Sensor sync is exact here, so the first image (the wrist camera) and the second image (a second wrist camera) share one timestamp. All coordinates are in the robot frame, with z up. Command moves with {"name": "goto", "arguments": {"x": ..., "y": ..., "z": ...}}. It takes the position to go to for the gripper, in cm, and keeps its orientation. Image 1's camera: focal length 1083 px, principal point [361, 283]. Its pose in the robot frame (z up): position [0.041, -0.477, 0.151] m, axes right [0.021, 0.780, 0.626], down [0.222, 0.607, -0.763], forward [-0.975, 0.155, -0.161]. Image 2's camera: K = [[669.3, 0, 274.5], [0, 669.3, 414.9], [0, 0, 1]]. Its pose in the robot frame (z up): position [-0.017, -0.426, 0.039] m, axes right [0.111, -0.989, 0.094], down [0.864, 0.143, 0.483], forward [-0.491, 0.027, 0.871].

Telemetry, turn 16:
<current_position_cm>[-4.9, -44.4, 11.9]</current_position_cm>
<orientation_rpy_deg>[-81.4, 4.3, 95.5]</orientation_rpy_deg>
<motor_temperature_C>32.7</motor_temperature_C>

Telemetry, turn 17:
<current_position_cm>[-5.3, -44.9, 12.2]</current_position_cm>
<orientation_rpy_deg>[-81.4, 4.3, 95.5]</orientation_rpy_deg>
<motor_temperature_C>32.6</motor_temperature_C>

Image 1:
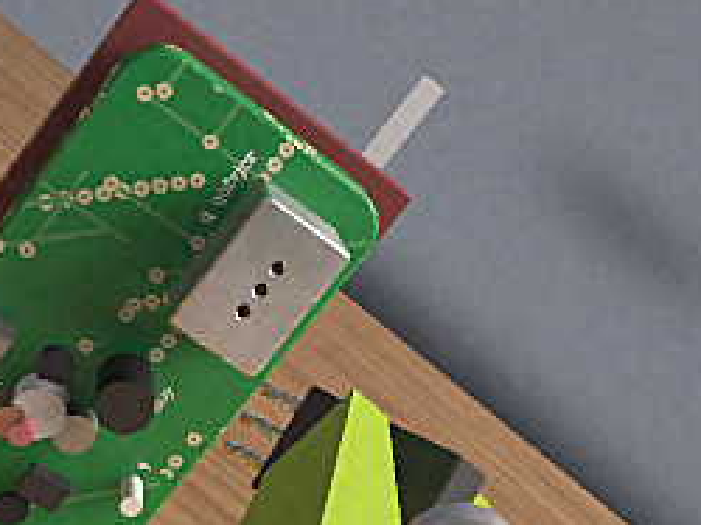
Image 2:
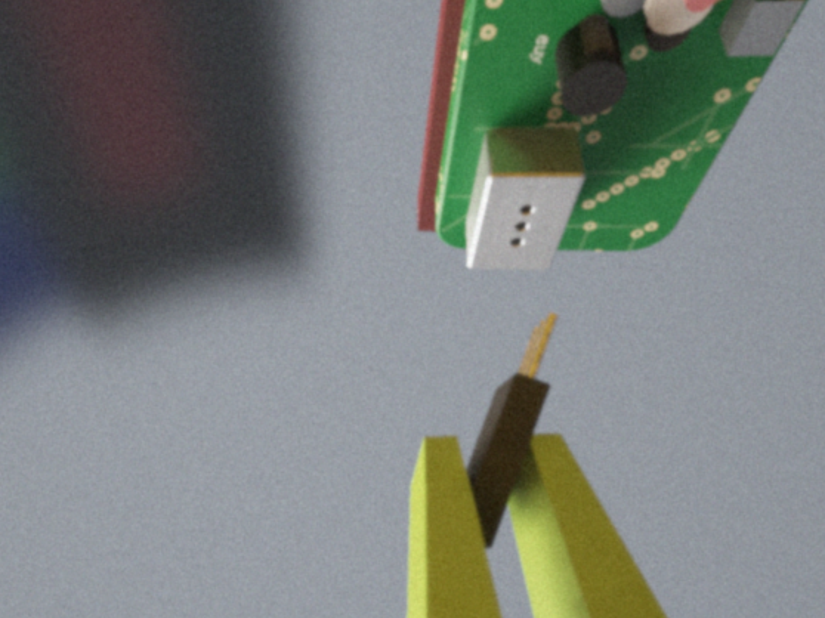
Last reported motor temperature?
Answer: 32.6 C
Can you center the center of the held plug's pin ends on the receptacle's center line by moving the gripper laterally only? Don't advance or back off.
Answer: {"name": "goto", "arguments": {"x": -5.3, "y": -44.9, "z": 12.9}}
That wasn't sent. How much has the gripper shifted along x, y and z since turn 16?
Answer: [-0.4, -0.5, 0.3]
